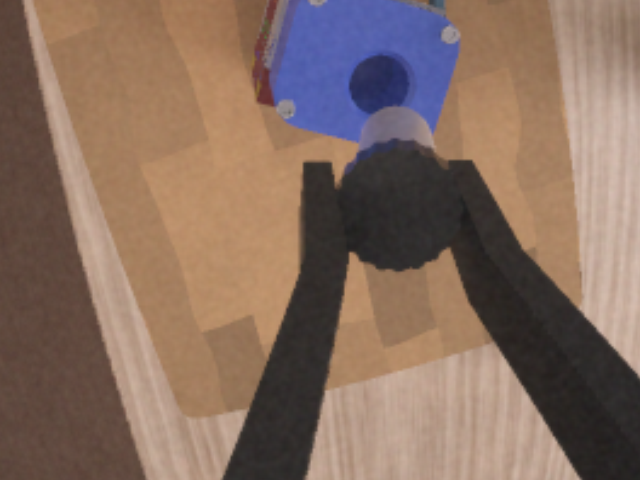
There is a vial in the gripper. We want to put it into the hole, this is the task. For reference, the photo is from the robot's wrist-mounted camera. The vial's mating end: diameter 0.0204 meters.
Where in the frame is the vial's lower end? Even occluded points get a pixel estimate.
(395, 141)

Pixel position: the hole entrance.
(380, 86)

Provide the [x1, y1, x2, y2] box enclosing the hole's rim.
[350, 56, 410, 116]

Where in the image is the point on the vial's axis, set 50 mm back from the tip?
(397, 194)

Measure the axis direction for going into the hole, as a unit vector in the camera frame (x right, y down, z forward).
[0.00, -0.24, 0.97]

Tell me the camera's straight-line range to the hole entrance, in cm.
23.0 cm

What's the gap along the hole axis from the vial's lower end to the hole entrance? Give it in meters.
Hard to tell at this size: about 0.022 to 0.046 m. A closer look would help.

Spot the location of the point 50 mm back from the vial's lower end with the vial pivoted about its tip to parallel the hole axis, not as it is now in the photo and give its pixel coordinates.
(448, 207)

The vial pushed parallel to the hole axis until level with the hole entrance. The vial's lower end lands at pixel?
(368, 106)

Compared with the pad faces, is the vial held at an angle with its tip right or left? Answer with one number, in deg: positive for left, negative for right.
-13

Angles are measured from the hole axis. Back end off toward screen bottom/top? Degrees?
Toward screen top, 3°

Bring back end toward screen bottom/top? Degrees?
Toward screen bottom, 3°

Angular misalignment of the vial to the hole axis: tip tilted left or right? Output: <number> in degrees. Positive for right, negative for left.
13

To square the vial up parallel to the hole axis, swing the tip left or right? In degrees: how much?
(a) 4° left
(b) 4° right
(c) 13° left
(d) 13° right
c

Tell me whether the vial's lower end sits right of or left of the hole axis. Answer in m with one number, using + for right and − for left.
-0.004

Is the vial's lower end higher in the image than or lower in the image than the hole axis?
Lower

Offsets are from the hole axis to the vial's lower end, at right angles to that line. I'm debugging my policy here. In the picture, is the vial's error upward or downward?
Downward
